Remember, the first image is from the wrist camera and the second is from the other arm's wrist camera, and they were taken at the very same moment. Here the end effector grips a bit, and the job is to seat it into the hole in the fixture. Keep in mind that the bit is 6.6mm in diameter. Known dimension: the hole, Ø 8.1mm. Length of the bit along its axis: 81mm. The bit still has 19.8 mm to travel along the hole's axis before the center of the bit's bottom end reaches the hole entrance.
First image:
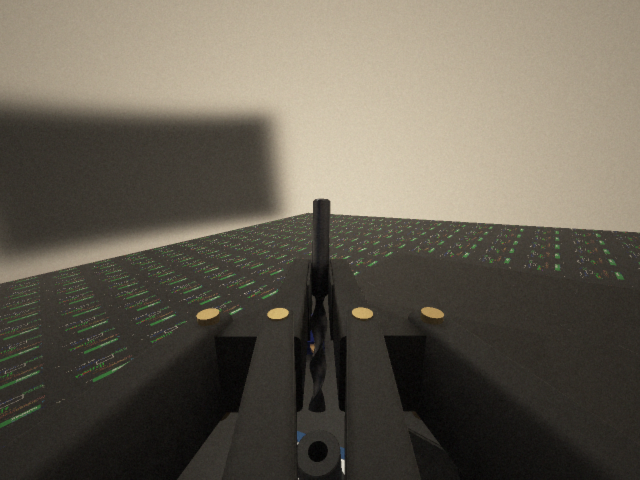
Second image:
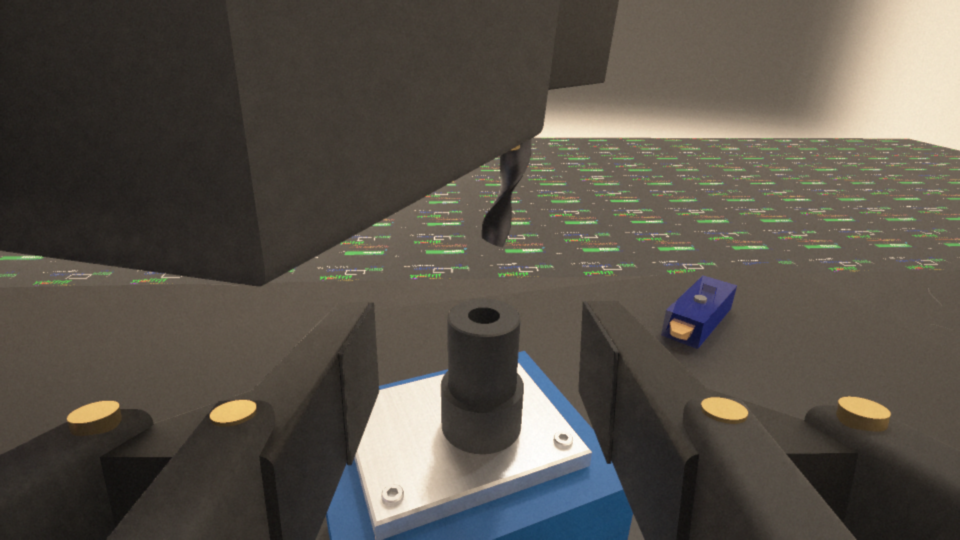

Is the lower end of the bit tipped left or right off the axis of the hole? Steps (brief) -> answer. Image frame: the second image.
Lower end at (492, 241)
20 mm back along its center line: (515, 156)
If it were straight, that would be at (494, 155)
The difference has a component of 20.8 px right
At about 4.62 px/mm, that's 20.8 / 4.62 = 4.5 mm
Its rear end leans asin(4.5 / 20) = 13° that way, so its lower end points left
Answer: Left

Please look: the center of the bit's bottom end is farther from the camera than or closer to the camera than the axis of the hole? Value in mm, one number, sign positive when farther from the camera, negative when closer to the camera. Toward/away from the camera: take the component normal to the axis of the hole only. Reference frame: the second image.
-0.1

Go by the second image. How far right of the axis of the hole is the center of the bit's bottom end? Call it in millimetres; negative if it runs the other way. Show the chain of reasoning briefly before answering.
Lower end at (492, 241), hole at (484, 315)
Gap along the axis ≈ 19.8 mm
Pushed straight in, it lands at (489, 315)
Its miss has a component of 5.9 px right
Scale that way ≈ 4.04 px/mm
Offset = 5.9 / 4.04 = 1.5 mm
Answer: 1.5

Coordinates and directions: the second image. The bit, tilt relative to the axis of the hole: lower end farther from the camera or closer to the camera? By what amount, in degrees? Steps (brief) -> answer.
If it were straight, the bit would be seen about 68° from end-on
It's seen about 74° from end-on
Its rear end leans 74 - 68 = 6° farther from the camera, so its lower end points closer to the camera
Answer: Closer, 6 degrees

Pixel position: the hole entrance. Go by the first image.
(317, 451)

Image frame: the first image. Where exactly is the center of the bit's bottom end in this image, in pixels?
(316, 409)

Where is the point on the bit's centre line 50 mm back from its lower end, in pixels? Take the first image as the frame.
(319, 280)

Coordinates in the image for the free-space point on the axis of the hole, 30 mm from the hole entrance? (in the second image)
(486, 199)

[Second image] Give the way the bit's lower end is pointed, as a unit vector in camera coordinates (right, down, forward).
[-0.24, 0.92, 0.32]

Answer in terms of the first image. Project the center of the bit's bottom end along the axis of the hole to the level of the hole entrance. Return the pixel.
(320, 448)

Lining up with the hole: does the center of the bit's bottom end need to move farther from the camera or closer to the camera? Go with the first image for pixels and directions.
Closer

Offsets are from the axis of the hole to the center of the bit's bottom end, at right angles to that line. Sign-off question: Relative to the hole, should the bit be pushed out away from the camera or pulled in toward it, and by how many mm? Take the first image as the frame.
In toward the camera, 0.8 mm

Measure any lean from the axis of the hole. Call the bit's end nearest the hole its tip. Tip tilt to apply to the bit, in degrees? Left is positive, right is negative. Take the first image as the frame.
-7°

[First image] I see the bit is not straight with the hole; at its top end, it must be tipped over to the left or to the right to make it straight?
It must be tipped to the left.
